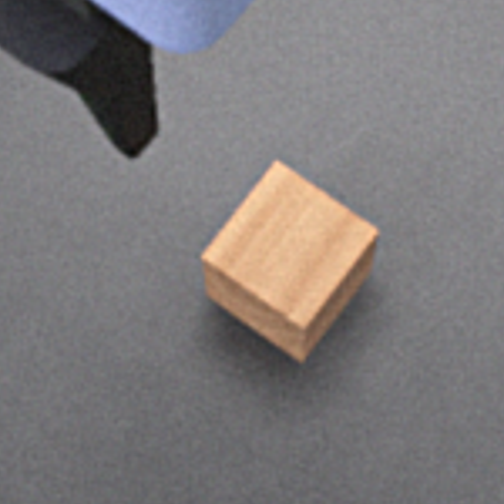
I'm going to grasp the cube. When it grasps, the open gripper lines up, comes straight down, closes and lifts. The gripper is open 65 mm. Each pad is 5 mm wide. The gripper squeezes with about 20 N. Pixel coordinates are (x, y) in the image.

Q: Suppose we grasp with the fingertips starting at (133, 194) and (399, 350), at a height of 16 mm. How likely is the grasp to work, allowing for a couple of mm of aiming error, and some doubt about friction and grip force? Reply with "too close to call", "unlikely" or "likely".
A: likely
